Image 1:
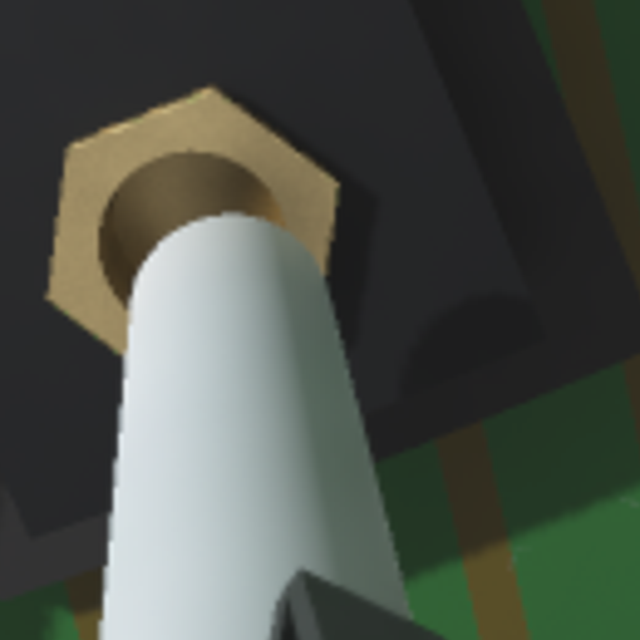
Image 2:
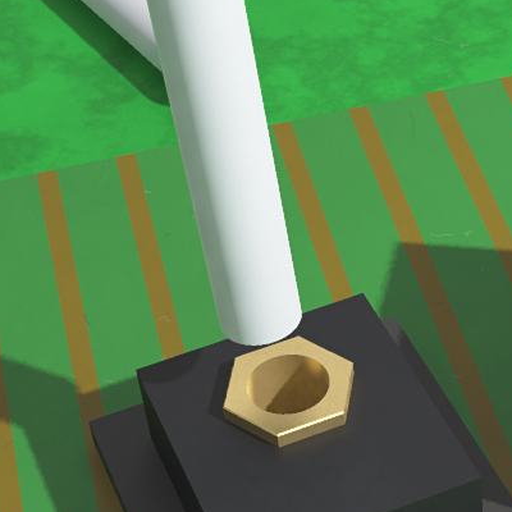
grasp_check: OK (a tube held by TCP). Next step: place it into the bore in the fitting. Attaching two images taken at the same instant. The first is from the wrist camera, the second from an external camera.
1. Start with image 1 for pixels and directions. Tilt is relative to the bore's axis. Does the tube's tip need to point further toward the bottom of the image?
Yes
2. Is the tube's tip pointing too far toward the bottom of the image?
No
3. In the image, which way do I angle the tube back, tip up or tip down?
Tip down
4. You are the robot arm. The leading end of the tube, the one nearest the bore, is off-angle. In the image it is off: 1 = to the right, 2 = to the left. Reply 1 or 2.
2
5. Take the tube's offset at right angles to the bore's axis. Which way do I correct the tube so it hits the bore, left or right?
left
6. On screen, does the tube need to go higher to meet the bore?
Yes
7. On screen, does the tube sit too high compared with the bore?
No
